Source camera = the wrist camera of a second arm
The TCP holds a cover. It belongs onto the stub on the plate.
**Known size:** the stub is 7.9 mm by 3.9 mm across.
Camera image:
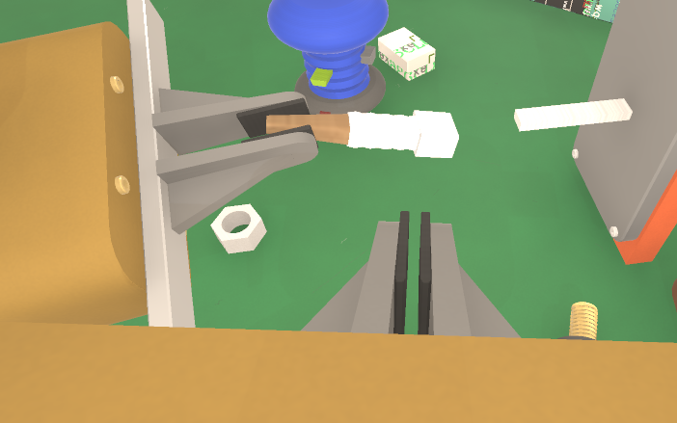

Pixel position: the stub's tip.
(517, 120)
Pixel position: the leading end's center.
(451, 135)
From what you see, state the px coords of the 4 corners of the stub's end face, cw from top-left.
(515, 109), (521, 123), (519, 131), (513, 117)
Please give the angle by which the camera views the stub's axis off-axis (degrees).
73
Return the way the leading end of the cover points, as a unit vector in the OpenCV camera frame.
[0.96, 0.02, 0.29]
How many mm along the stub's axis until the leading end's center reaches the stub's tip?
26.2 mm
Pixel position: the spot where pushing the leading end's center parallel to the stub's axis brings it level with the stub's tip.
(522, 128)
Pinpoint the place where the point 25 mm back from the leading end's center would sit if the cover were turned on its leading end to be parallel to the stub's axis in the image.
(381, 142)
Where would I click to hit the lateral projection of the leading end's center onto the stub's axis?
(447, 127)
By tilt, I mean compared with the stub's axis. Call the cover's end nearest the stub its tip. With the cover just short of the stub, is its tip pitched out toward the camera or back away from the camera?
Back away from the camera
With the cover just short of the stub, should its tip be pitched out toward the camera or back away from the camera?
Out toward the camera
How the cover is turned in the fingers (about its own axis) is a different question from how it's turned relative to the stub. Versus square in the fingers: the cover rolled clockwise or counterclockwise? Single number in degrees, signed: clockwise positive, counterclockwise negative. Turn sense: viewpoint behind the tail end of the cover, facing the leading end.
-17
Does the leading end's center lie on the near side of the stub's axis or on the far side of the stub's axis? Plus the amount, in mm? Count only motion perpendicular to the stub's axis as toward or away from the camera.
5.5 mm to the near side
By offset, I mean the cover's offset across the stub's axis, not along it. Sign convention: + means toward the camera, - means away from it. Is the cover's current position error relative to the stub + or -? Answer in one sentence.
The error is +.
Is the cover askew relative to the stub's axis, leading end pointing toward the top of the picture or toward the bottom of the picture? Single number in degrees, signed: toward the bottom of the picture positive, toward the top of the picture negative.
9
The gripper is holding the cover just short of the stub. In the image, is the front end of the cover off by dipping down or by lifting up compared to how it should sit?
down
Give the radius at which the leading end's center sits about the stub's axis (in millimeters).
6.3
